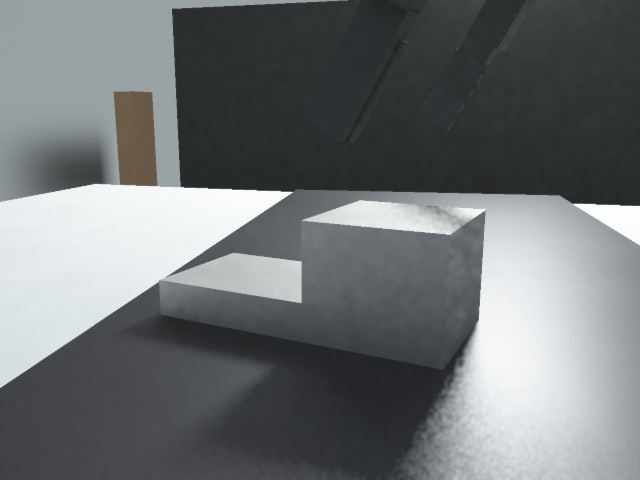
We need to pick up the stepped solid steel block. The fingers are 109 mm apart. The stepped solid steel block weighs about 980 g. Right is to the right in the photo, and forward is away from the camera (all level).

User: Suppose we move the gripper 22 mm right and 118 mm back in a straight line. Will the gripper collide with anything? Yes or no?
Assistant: No
